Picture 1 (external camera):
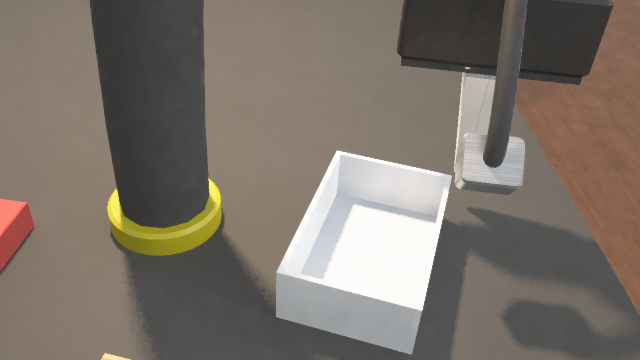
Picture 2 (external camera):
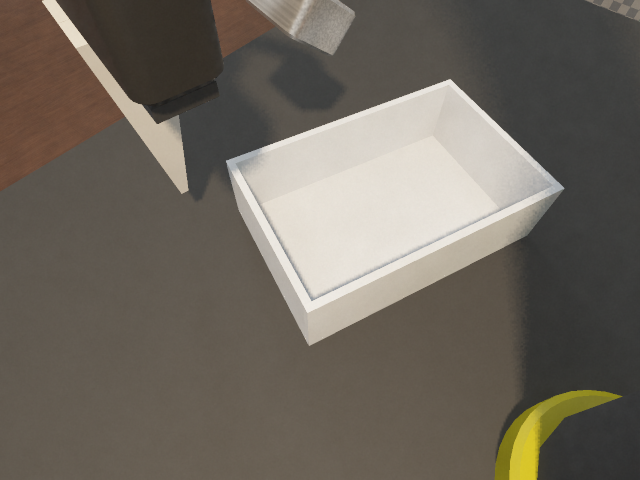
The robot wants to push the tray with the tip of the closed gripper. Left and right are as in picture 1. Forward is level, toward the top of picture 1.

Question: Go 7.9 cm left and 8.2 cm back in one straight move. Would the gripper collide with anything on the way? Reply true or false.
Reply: true
